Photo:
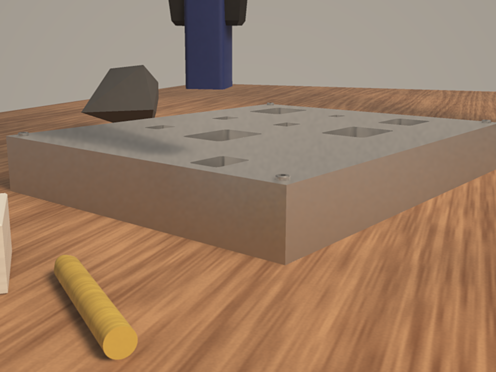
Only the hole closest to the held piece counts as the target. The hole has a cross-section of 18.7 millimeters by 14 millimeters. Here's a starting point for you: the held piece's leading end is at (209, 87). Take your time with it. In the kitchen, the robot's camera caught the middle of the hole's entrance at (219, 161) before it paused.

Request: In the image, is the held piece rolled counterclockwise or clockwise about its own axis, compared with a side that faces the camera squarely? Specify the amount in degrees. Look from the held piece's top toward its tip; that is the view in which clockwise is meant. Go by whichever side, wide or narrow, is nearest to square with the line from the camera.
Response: clockwise, 12 degrees
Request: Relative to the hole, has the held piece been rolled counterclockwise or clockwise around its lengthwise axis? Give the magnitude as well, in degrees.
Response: counterclockwise, 30 degrees
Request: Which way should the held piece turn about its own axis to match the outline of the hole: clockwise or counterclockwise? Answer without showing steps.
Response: clockwise
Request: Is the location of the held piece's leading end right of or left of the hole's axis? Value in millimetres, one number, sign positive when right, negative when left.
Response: -3.4
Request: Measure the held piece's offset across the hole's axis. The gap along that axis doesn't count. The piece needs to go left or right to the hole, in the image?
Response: Right
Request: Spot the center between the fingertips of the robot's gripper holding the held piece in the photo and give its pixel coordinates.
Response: (209, 25)
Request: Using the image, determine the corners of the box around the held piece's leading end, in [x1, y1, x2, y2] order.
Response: [184, 85, 233, 89]
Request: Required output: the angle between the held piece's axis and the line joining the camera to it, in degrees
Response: 86 degrees
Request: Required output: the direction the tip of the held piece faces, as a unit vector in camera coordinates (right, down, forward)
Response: [0.00, 0.98, 0.22]
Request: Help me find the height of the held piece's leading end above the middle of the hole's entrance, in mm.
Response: 26.4 mm
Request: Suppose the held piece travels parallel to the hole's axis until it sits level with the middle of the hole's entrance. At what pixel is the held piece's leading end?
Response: (210, 160)
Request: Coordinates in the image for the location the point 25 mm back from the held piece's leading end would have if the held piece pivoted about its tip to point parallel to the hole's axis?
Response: (209, 15)
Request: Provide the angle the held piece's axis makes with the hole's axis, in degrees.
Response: 0 degrees
